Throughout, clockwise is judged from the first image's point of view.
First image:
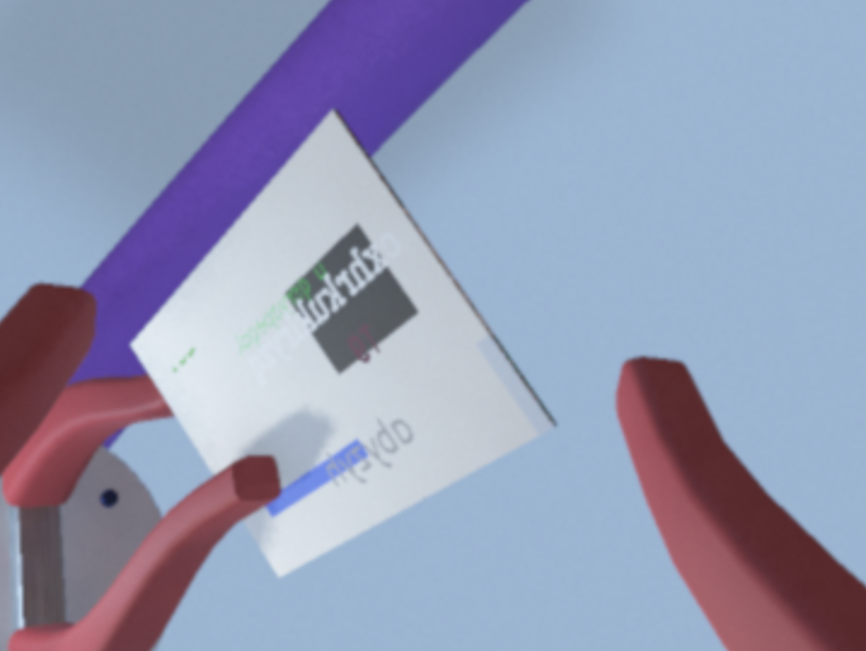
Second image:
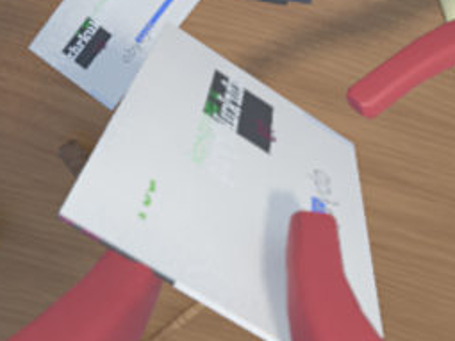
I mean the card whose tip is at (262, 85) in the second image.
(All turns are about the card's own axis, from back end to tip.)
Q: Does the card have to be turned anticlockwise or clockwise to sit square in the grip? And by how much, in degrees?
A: clockwise, 28 deg

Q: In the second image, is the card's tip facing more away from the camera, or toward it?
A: away

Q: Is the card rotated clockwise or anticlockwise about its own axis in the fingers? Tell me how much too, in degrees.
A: anticlockwise, 28 deg

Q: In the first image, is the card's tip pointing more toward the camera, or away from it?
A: toward
